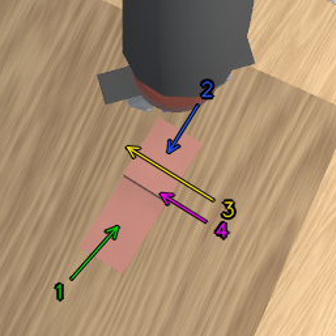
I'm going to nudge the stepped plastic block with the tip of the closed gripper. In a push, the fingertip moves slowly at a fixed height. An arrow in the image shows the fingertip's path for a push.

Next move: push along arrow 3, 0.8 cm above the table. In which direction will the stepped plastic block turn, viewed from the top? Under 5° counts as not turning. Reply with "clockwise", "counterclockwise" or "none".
counterclockwise
